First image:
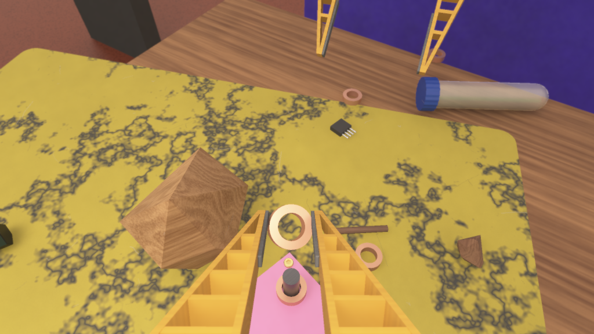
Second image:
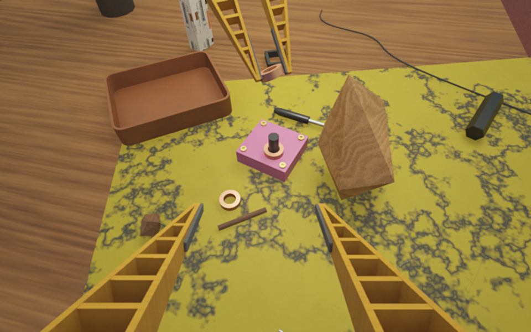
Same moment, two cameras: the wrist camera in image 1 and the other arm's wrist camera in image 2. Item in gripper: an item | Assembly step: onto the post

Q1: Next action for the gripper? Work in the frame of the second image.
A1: Swing the item's rear end 22.6 degrees right and 23.3 degrees to the near side, pivoting on its lower end. Move the item 3 mm to the near side. Then guide it straight on.
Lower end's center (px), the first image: [288, 226]
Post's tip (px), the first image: [291, 276]
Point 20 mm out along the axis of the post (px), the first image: [291, 261]
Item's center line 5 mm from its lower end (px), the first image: [291, 226]
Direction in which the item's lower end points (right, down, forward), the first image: [-0.24, 0.16, 0.96]
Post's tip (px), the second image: [273, 136]
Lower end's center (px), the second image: [272, 77]
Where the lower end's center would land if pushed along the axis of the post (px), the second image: [273, 133]
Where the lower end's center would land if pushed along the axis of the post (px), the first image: [289, 281]

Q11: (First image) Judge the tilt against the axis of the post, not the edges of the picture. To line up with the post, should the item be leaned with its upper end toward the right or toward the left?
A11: Its upper end should be leaned toward the left.

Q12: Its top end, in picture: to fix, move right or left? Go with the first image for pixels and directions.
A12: left
